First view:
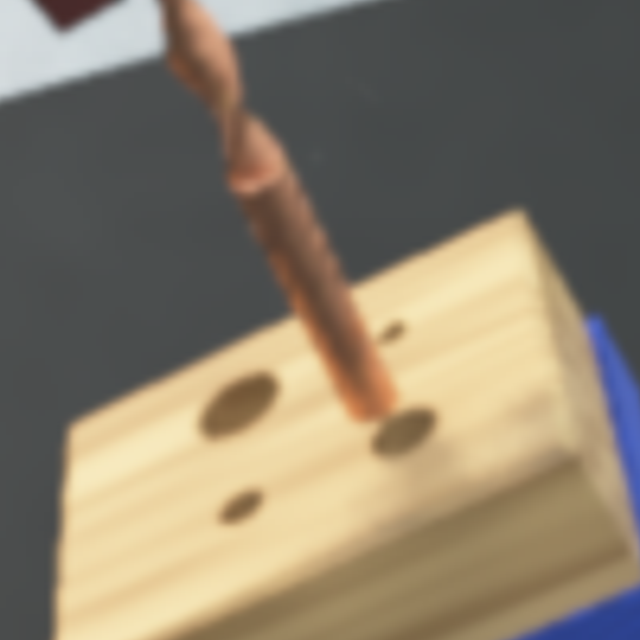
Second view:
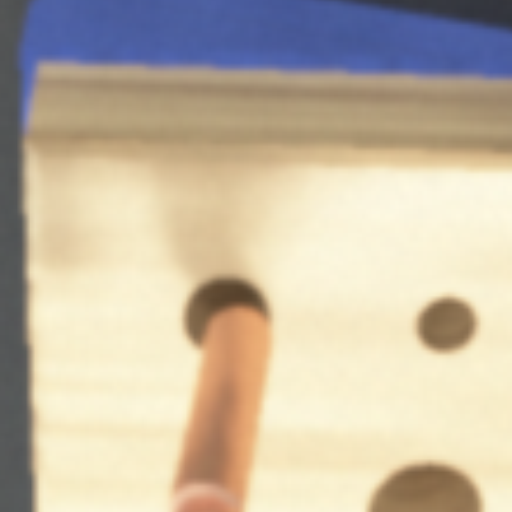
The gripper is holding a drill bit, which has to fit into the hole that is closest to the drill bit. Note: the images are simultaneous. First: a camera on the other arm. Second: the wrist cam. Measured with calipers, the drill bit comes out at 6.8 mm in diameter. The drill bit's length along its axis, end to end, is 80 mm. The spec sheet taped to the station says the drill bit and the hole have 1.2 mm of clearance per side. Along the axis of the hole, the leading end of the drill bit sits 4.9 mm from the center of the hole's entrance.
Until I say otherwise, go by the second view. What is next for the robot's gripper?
Swing the drill bit's tail end 5.6 degrees right, pivoting on its leading end. Shift the drill bit 1.3 mm left. Then push it straight in.
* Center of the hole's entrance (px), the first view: (403, 431)
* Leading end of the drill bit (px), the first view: (375, 409)
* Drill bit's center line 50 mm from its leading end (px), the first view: (205, 67)
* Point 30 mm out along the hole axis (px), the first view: (285, 245)
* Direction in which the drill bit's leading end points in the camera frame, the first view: [0.37, 0.68, 0.63]
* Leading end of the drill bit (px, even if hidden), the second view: (240, 336)
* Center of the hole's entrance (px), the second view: (227, 318)
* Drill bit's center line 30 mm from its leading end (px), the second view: (211, 487)
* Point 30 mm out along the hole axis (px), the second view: (228, 466)
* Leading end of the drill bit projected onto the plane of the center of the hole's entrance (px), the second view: (239, 314)
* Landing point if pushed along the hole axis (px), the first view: (394, 438)
